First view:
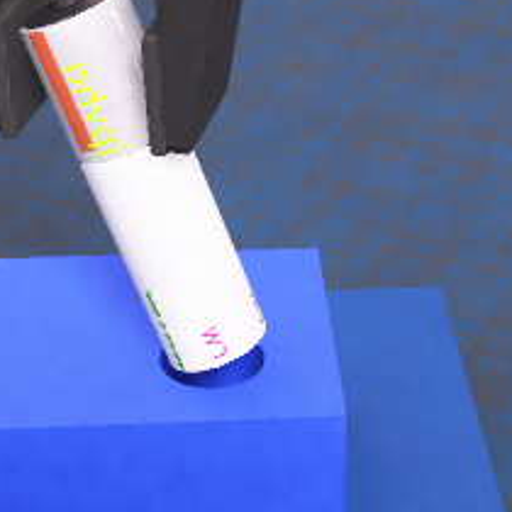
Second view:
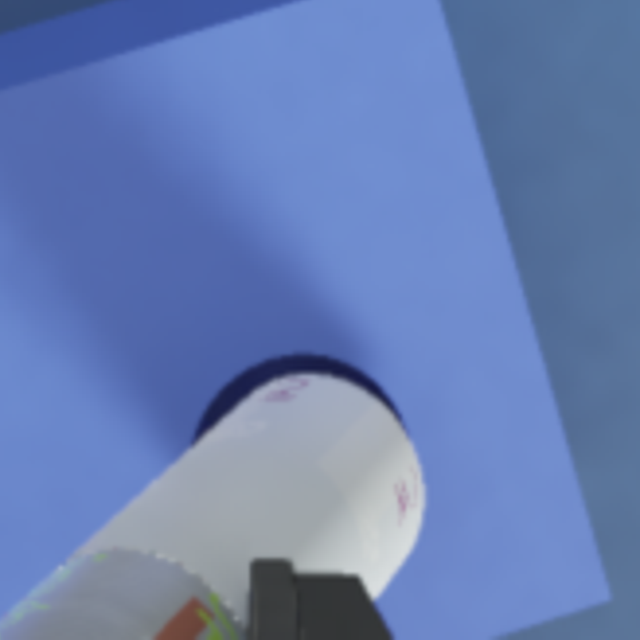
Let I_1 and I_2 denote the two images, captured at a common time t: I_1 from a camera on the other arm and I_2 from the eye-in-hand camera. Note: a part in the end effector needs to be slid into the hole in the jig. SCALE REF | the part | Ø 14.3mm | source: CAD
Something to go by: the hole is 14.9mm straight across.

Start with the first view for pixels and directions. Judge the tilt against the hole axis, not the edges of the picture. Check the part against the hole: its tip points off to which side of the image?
Right
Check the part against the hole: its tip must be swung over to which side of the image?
Left
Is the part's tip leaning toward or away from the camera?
It's leaning toward the camera.
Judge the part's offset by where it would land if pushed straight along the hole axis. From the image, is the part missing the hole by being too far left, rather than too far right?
No
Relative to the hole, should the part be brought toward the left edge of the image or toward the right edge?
It should be brought toward the left edge.
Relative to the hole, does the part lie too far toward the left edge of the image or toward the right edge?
It lies too far toward the right edge.
